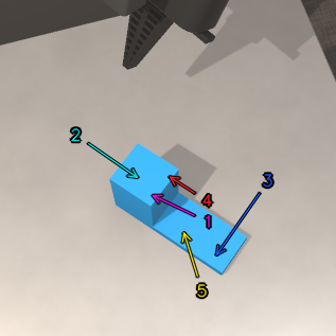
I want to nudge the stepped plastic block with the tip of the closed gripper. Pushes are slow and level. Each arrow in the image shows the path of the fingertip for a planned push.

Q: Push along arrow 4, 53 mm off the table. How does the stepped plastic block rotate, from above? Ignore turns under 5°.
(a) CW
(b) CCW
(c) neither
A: b
